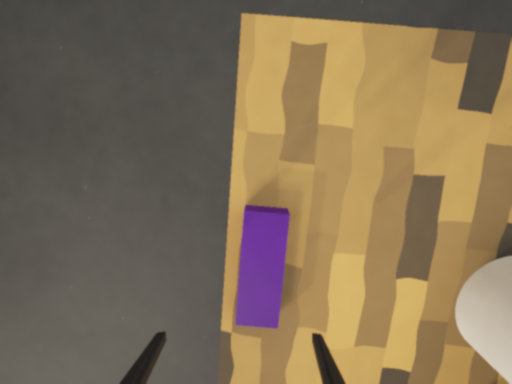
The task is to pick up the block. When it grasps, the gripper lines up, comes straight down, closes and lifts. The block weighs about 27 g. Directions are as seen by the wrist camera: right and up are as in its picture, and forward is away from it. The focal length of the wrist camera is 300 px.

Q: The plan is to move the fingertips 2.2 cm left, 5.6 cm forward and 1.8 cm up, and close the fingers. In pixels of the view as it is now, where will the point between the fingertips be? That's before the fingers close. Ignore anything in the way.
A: (207, 264)

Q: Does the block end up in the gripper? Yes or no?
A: No
